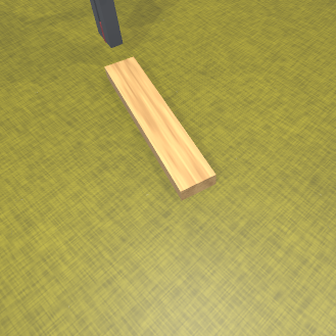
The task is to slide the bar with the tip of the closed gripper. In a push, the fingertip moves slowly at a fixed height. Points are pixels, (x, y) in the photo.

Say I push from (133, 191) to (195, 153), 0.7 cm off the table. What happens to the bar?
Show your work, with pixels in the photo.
In the photo, it goes mostly right.
The center of mass is at (154, 119).
The push's line passes below the center of mass.
Pushing right, below the center of mass, turns it counterclockwise.
Answer: It slides, and turns counterclockwise by about 20° (seen from above).
